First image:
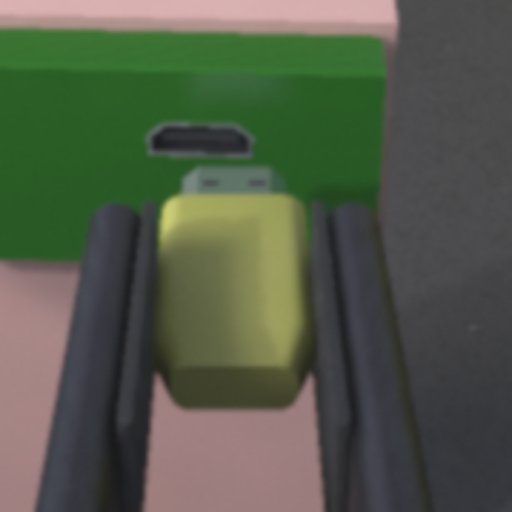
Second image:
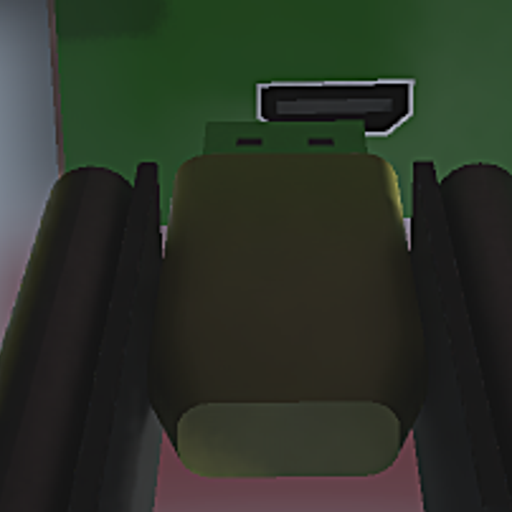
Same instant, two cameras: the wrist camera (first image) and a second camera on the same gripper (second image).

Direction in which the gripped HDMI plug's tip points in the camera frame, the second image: [-0.01, -0.41, 0.91]

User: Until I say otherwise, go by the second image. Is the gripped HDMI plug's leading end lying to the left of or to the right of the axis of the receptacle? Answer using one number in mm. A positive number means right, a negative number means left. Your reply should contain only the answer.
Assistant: -5.2

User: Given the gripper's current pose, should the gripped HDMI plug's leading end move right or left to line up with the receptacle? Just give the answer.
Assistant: Right
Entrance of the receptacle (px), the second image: [335, 109]
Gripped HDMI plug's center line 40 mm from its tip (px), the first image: [234, 385]

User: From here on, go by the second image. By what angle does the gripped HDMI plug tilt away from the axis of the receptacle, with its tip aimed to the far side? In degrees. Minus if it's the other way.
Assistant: -6
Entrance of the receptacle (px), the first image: [200, 139]
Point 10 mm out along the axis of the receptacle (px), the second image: [344, 145]
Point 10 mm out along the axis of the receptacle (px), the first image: [195, 184]

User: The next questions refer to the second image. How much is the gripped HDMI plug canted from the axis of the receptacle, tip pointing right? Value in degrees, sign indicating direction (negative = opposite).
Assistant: 4
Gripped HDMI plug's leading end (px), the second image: [285, 142]
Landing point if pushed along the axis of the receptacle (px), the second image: [280, 110]
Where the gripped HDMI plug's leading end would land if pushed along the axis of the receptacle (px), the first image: [236, 140]
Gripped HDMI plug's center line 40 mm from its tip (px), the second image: [288, 435]
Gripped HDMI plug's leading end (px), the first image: [234, 180]
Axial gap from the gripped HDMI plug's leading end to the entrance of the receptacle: 8.9 mm

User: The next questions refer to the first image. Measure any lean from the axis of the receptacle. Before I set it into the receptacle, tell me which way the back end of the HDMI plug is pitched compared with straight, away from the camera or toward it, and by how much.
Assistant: Toward the camera by 7°

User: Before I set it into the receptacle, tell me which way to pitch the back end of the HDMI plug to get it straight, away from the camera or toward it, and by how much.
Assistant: Away from the camera by 7°
